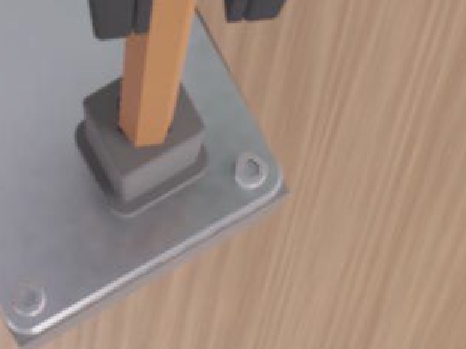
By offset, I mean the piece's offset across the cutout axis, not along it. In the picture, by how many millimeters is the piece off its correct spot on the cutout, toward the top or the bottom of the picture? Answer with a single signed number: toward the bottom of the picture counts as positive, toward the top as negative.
+1.1 mm
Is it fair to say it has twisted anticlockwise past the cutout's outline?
No
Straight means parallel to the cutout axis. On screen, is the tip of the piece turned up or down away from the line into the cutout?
down
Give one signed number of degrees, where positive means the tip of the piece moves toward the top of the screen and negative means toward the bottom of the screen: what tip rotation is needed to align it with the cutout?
6
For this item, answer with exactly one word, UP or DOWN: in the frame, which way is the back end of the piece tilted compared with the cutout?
UP
